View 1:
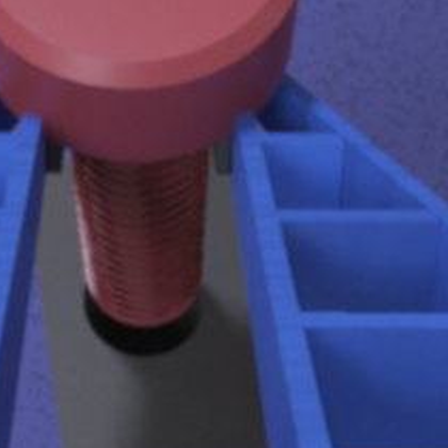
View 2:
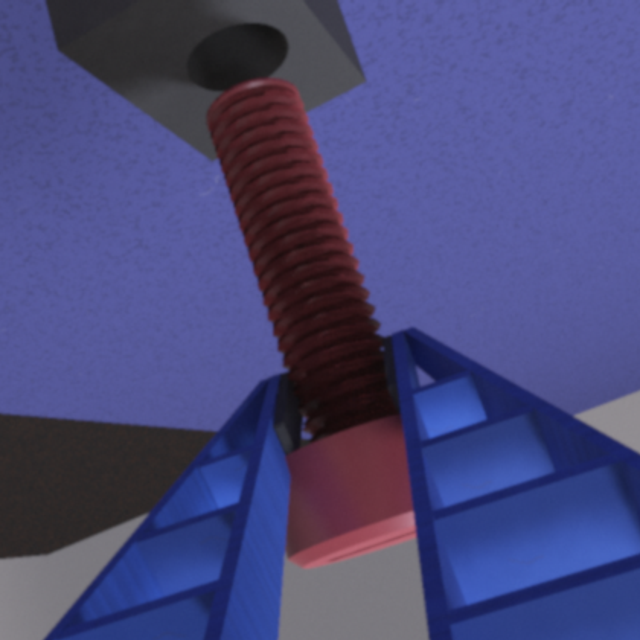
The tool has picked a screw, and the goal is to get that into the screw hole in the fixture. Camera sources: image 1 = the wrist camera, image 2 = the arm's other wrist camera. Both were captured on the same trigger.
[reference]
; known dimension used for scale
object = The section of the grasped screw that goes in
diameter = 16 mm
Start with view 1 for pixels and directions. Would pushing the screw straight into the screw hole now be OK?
Yes. It's lined up and straight, so slide it straight in.
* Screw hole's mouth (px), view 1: (143, 298)
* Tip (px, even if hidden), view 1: (144, 273)
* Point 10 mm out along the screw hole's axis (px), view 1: (143, 269)
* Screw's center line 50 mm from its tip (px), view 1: (137, 66)
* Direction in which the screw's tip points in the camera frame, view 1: [0.05, 0.56, 0.83]
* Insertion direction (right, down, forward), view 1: [0.03, 0.54, 0.84]
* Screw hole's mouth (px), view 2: (237, 58)
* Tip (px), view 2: (252, 106)
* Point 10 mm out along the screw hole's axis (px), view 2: (254, 110)
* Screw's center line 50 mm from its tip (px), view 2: (349, 397)
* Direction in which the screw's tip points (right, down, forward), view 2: [-0.30, -0.92, 0.26]
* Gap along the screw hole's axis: 9.1 mm
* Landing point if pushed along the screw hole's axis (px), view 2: (237, 58)
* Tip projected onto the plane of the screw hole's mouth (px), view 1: (144, 299)
